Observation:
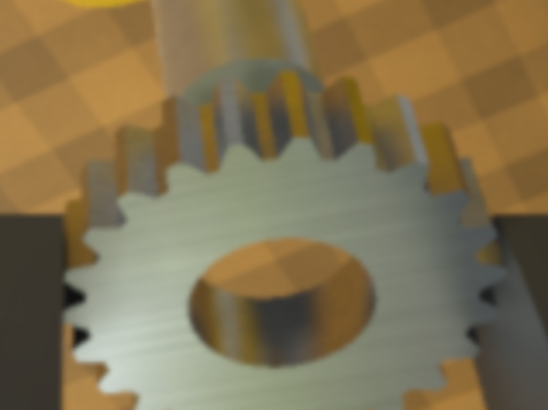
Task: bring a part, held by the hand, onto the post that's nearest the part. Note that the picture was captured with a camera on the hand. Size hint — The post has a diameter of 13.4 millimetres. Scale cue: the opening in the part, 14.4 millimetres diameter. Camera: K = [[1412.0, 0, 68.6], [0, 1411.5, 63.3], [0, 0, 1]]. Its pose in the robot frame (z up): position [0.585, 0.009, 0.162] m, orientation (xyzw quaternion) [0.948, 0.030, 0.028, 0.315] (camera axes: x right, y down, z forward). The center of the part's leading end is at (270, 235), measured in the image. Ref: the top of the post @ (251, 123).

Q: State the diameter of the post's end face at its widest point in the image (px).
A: 163
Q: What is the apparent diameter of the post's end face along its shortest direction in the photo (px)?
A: 124
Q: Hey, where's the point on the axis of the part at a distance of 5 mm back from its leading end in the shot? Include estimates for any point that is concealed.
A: (277, 281)
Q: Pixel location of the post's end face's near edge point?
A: (238, 60)
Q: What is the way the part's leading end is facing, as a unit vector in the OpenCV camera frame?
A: [0.00, -0.61, 0.79]
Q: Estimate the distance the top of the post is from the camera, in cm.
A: 11.8 cm
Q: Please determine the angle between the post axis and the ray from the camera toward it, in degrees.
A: 40
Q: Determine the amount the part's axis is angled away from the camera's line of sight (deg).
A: 45
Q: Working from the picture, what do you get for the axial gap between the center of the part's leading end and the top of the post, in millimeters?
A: 8
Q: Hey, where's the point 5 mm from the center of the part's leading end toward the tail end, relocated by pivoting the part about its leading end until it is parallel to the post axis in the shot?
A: (280, 280)
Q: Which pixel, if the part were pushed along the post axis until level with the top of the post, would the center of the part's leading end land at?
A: (257, 172)
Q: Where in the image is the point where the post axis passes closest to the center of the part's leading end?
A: (265, 185)
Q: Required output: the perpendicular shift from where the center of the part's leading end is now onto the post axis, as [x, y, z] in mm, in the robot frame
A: [-1.3, 5.4, 0.0]
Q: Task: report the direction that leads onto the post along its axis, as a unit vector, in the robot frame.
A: [0.00, 0.00, -1.00]
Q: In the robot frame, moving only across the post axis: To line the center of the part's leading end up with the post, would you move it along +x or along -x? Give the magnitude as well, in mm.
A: 1 mm -x
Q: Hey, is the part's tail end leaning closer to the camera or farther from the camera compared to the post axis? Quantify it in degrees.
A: 0°
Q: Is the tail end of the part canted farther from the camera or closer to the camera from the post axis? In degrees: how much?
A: 0°
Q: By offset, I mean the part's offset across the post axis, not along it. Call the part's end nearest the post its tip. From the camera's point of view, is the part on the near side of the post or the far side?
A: The far side.
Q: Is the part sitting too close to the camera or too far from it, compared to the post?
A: Too far
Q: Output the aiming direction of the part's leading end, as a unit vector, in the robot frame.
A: [0.03, 0.02, -1.00]
